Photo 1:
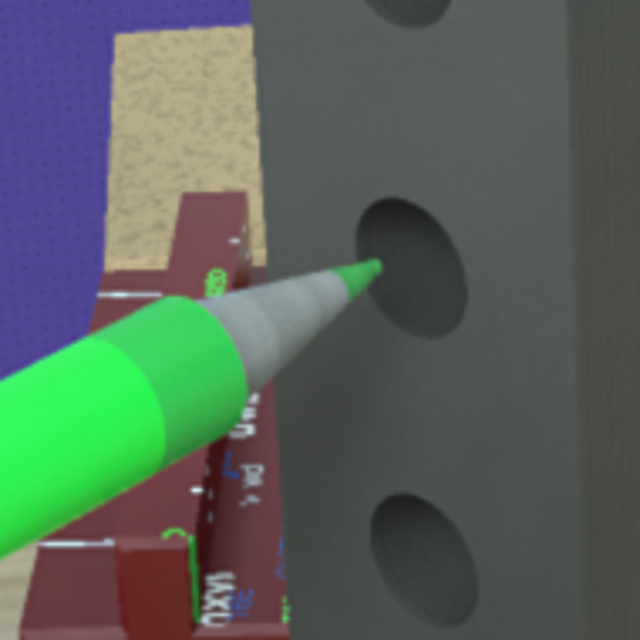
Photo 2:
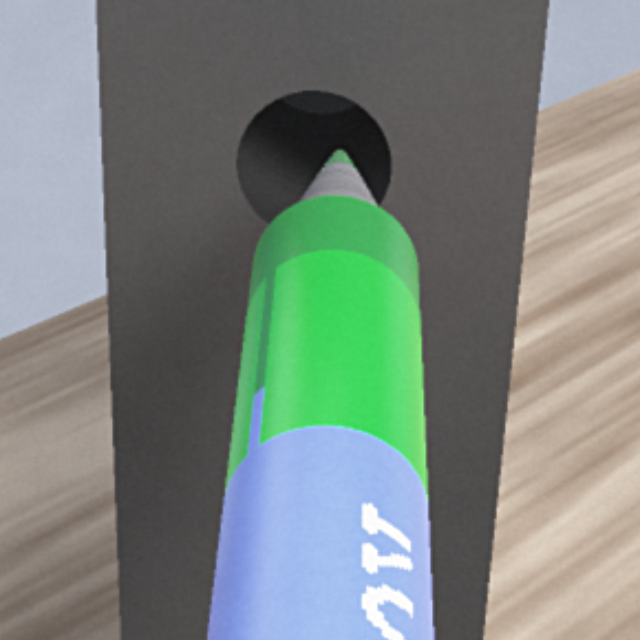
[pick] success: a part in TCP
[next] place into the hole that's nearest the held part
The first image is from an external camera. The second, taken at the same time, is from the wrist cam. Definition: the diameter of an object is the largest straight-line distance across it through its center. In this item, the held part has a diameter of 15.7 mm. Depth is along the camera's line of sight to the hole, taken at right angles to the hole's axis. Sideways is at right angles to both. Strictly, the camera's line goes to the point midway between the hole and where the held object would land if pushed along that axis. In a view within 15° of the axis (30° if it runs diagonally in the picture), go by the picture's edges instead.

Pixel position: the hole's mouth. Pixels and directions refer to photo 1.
[410, 268]
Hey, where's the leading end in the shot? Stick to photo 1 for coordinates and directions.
[376, 266]
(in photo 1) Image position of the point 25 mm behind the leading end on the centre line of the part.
[216, 353]
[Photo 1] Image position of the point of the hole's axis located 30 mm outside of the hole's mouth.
[224, 370]
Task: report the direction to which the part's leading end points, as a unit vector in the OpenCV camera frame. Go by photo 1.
[0.65, -0.28, 0.70]
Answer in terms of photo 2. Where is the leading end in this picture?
[339, 157]
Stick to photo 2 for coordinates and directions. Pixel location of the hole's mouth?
[314, 166]
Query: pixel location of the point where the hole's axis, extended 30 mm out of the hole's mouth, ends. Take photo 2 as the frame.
[306, 285]
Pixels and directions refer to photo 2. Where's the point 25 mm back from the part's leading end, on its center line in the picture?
[335, 258]
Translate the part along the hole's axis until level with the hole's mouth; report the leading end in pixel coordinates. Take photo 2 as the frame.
[341, 127]
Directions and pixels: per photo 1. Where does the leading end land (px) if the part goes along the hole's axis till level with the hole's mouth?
[427, 239]
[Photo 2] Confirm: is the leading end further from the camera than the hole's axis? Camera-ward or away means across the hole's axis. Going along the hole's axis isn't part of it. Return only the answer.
no
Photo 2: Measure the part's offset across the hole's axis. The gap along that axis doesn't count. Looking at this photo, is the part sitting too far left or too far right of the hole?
It's sitting too far right.
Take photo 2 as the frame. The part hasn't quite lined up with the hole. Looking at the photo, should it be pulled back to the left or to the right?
It should be pulled back to the left.
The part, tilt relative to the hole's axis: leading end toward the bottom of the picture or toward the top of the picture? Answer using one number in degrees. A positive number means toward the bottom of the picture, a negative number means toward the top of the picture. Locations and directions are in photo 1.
0
